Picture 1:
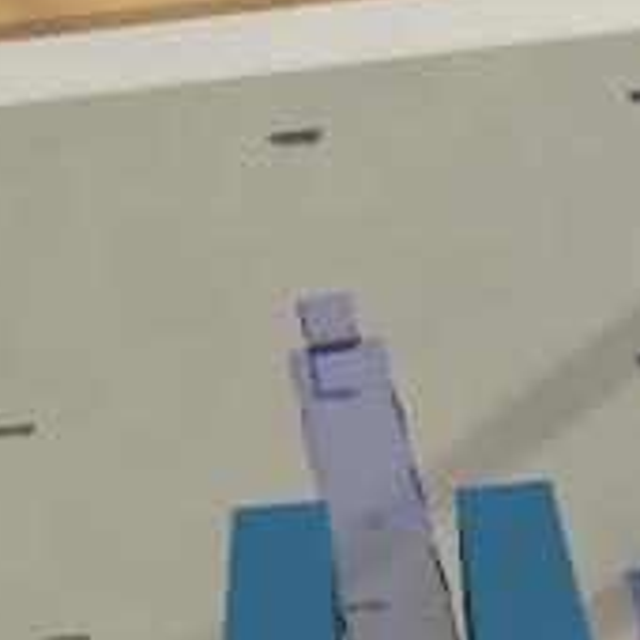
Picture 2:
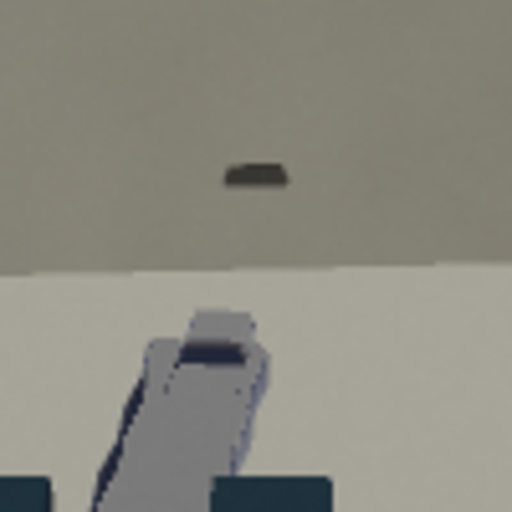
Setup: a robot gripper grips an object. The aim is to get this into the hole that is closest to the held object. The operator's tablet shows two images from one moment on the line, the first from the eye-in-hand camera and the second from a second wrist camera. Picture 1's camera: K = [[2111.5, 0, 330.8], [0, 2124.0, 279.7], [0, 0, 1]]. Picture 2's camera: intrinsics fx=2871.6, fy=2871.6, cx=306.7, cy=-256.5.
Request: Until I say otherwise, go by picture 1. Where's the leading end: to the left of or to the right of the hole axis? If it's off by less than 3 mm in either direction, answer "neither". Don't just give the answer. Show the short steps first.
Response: Leading end at [323, 300], hole at [295, 139]
Gap along the axis ≈ 21.2 mm
Pushed straight in, it lands at [312, 130]
Its miss has a component of 17.8 px to the right
Scale that way ≈ 12.45 px/mm
Offset = 17.8 / 12.45 = 1.4 mm
So: neither
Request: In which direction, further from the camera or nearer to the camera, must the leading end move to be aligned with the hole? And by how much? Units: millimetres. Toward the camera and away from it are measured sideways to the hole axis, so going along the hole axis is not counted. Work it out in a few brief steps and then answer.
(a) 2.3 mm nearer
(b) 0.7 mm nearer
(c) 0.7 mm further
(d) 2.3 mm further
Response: Picture 1: leading end at [323, 300], hole at [295, 139]
Picture 2: leading end at [223, 318], hole at [255, 175]
Let g be the gap along the axis, d the offset away from picture 1's camera, and s the offset to the right in picture 1
s ≈ 1.4 mm
In picture 1 it looks 11.7 mm out along the axis: 0.58 g + 0.82 d - 0.01 s = 11.7
In picture 2 it looks 8.3 mm out along the axis: 0.36 g - 0.93 d + 0.01 s = 8.3
Solving: g = 21.2 mm, d = -0.7 mm
So: c
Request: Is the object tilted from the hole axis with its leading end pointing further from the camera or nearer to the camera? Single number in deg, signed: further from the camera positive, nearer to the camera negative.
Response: 0
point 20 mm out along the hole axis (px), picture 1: [303, 298]
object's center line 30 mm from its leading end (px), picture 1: [395, 607]
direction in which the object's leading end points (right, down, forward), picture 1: [-0.15, -0.62, 0.77]
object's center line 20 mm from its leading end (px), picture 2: [170, 477]
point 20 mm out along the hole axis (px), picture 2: [249, 299]
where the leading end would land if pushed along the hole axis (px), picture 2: [233, 185]
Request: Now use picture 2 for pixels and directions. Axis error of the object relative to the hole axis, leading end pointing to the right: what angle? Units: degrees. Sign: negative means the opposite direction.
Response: +6
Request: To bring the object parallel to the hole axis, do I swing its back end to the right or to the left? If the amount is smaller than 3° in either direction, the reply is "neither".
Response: right
